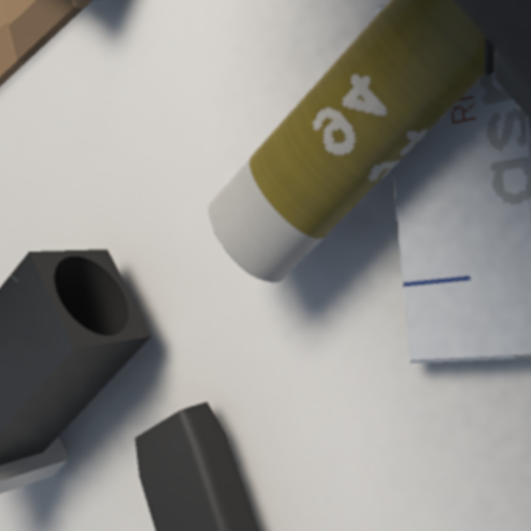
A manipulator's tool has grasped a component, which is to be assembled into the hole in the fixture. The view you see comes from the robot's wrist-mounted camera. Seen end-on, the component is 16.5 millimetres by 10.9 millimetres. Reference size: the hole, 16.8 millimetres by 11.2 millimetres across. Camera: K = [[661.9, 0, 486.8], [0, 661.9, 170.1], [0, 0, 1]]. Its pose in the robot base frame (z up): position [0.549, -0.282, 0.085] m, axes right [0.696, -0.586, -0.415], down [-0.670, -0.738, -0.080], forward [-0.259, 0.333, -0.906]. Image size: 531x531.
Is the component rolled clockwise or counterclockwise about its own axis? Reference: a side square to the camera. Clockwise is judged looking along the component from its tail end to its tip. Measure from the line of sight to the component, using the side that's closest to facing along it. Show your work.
Across its tip, its midline runs from x=219, y=206 to x=269, y=281
Square to the camera, that would run from x=205, y=210 to x=281, y=274
So it's rolled about 28° clockwise
Answer: clockwise
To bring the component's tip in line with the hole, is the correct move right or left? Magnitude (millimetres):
11.9 mm left
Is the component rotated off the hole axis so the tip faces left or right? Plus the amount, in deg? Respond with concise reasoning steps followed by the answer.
Tip at x=243, y=242
30 mm back along its center line: x=376, y=101
If it were straight, that would be at x=376, y=101
The difference has a component of 0.0 px right
At about 7.47 px/mm, that's 0.0 / 7.47 = 0.0 mm
Its tail end leans asin(0.0 / 30) = 0° that way
Answer: 0°
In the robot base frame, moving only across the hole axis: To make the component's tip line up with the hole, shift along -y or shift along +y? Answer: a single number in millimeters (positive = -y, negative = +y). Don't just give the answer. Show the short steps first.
Move right ≈ -11.9 mm, along [0.00, -0.81, -0.58]
Move to the far side ≈ 9.0 mm, along [0.00, 0.58, -0.81]
y: -11.9 × -0.81 + 9.0 × 0.58 = 14.9 mm
Answer: -14.9
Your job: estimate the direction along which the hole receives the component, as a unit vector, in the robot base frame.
[-1.00, 0.00, 0.00]
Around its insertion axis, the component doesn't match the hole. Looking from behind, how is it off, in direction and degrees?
Counter-clockwise by 4°
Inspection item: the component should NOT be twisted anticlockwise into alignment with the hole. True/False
True
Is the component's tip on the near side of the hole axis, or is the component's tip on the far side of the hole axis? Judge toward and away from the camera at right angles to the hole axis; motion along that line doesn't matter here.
near side
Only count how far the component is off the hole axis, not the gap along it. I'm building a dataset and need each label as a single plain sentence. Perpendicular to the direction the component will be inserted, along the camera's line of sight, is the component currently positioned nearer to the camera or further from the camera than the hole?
It is positioned nearer to the camera.
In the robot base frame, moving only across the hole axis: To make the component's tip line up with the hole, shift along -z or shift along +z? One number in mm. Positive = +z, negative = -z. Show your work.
Move right ≈ -11.9 mm, along [0.00, -0.81, -0.58]
Move to the far side ≈ 9.0 mm, along [0.00, 0.58, -0.81]
z: -11.9 × -0.58 + 9.0 × -0.81 = -0.4 mm
Answer: -0.4
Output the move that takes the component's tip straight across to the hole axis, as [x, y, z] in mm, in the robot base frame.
[0.0, 14.9, -0.5]
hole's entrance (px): x=92, y=294
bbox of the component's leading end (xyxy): [210, 206, 276, 281]
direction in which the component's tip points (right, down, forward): [-0.70, 0.67, 0.26]
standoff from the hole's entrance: 31.6 mm
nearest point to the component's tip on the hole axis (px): x=201, y=168
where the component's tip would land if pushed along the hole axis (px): x=125, y=369
